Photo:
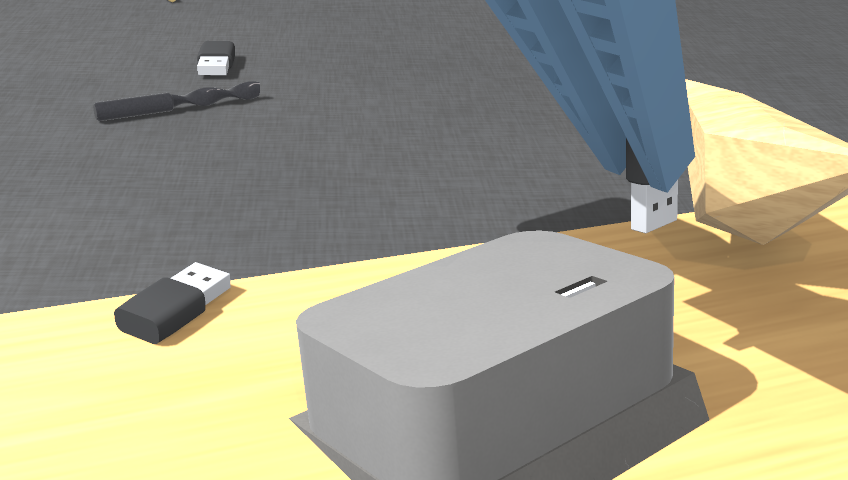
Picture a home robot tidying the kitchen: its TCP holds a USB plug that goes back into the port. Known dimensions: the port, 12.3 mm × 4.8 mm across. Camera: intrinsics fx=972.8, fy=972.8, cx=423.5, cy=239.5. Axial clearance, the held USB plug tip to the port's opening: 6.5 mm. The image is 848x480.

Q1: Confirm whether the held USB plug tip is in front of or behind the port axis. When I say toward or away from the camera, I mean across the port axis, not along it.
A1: behind

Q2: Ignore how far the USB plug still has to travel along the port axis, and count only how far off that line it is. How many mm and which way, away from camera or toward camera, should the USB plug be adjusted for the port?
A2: 21.7 mm toward the camera.

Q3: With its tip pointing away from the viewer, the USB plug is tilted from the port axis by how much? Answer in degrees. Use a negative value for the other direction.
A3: +0.4

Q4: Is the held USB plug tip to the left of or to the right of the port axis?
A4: right

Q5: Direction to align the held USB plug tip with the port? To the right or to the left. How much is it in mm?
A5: left, 16.4 mm
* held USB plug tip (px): (654, 225)
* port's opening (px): (581, 286)
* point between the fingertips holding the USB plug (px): (649, 163)
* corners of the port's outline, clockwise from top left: (553, 292), (592, 275), (608, 281), (569, 297)
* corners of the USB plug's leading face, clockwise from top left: (630, 229), (662, 216), (677, 220), (646, 234)
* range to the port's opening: 21.8 cm
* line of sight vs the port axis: 66.7°
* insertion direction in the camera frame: [0.07, 0.94, 0.34]
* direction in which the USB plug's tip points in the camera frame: [0.07, 0.93, 0.35]
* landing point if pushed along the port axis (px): (654, 250)
